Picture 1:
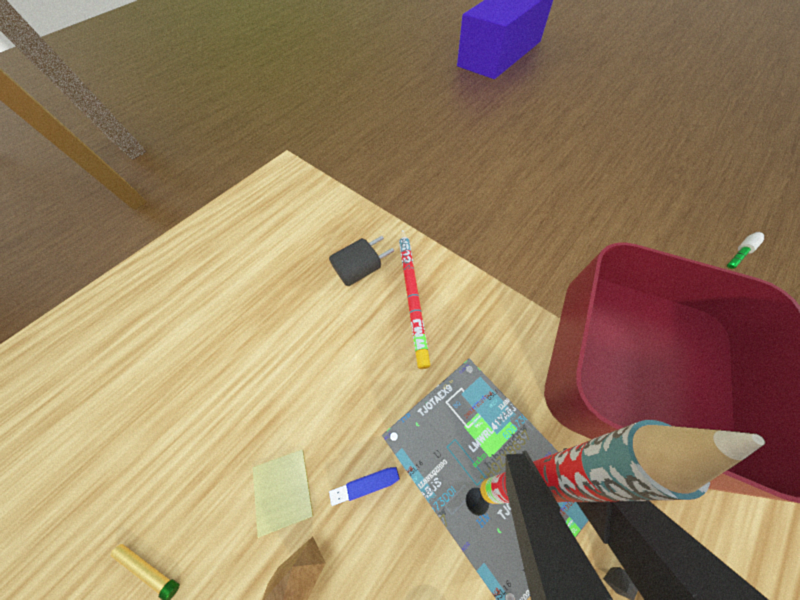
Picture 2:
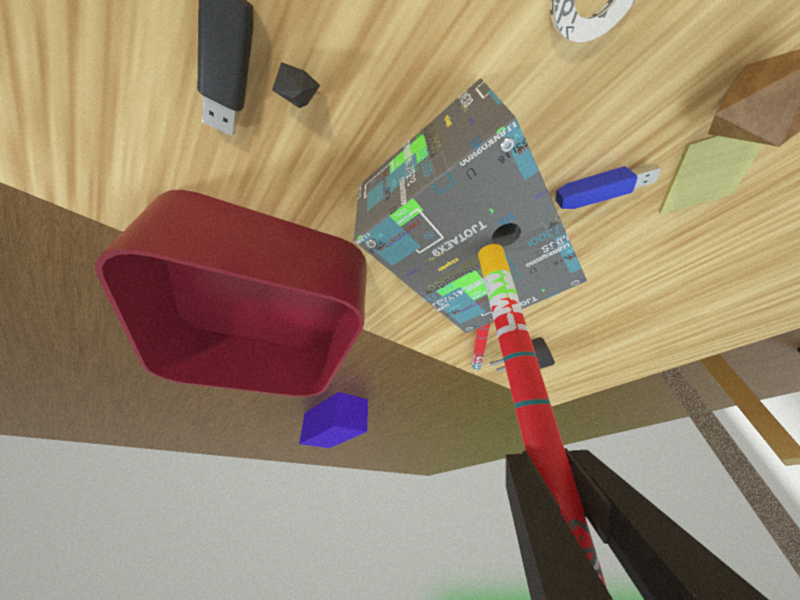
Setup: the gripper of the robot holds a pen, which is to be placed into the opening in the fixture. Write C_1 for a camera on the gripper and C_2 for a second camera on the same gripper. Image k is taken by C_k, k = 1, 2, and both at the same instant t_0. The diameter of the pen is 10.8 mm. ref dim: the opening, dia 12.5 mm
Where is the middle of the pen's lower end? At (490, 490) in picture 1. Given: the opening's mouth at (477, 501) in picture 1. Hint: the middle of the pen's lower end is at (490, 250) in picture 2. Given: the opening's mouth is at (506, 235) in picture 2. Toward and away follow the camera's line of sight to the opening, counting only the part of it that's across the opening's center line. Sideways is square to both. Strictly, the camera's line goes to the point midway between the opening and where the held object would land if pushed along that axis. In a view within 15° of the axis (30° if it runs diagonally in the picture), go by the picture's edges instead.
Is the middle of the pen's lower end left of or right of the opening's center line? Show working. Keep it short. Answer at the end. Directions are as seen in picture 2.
Leading end at (490, 250), opening at (506, 235)
Gap along the axis ≈ 3.9 mm
Pushed straight in, it lands at (487, 245)
Its miss has a component of 20.8 px left
Scale that way ≈ 2.43 px/mm
Offset = 20.8 / 2.43 = 8.6 mm
=> Left
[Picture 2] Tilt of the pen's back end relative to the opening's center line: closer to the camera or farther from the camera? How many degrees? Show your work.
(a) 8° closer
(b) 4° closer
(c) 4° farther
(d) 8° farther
If it were straight, the pen would be seen about 44° from end-on
It's seen about 52° from end-on
Its back end leans 52 - 44 = 8° farther from the camera, so its leading end points closer to the camera
=> d
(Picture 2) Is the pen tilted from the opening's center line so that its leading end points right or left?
Right
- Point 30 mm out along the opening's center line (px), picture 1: (490, 514)
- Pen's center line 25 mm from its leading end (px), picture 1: (502, 488)
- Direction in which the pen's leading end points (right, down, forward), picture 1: [0.05, 0.59, 0.81]
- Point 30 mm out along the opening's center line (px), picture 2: (529, 285)
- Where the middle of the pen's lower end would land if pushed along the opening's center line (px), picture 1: (488, 489)
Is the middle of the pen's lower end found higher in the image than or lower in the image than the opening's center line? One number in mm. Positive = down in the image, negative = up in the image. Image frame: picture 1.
-5.2
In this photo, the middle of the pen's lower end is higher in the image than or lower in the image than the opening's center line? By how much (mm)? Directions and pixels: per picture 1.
5.2 mm higher
